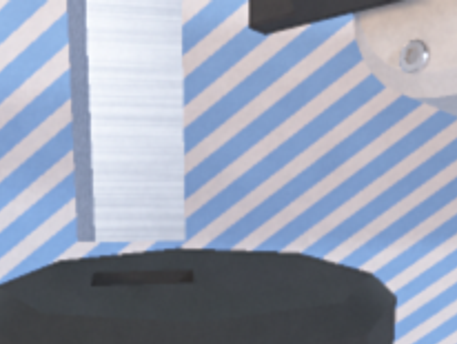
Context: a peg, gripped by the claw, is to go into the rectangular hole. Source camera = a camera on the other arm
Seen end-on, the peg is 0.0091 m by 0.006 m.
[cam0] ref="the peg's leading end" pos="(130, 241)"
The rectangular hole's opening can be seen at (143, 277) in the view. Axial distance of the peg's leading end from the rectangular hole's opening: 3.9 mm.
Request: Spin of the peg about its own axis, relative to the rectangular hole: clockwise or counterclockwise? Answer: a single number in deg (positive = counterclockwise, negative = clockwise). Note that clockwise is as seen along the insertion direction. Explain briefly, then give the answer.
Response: Across its tip, its midline runs from (86, 241) to (173, 240)
Matched to the rectangular hole, that would run from (84, 241) to (176, 240)
So it's rolled about 20° counterclockwise
Answer: 20

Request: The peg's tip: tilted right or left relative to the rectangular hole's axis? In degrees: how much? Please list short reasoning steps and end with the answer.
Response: Tip at (130, 241)
10 mm back along its center line: (127, 131)
If it were straight, that would be at (125, 131)
The difference has a component of 1.7 px right
At about 10.59 px/mm, that's 1.7 / 10.59 = 0.2 mm
Its rear end leans asin(0.2 / 10) = 1° that way, so its tip points left
Answer: 1° left

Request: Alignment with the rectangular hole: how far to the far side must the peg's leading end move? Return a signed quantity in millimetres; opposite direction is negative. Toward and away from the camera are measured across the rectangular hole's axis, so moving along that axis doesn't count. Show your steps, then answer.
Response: Tip at (130, 241), rectangular hole at (143, 277)
Gap along the axis ≈ 3.9 mm
Pushed straight in, it lands at (132, 281)
Its miss has a component of 3.1 px to the near side
Scale that way ≈ 1.92 px/mm
Offset = 3.1 / 1.92 = 1.6 mm
Answer: 1.6

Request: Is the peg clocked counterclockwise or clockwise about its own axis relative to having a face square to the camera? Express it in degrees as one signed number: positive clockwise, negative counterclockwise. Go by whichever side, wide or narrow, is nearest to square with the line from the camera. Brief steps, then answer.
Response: Across its tip, its midline runs from (86, 241) to (173, 240)
Square to the camera, that would run from (84, 241) to (176, 240)
So it's rolled about 19° counterclockwise
Answer: -19

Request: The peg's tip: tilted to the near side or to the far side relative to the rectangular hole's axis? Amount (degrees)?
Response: 8° to the near side

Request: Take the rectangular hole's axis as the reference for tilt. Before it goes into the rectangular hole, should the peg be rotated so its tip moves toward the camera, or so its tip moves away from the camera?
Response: It should be rotated so its tip moves away from the camera.

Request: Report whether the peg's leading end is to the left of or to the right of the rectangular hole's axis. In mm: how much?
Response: 1.1 mm left

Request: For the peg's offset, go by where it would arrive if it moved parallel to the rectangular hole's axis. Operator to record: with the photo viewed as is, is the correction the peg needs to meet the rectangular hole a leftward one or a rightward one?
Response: Rightward
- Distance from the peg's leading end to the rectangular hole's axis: 2.0 mm
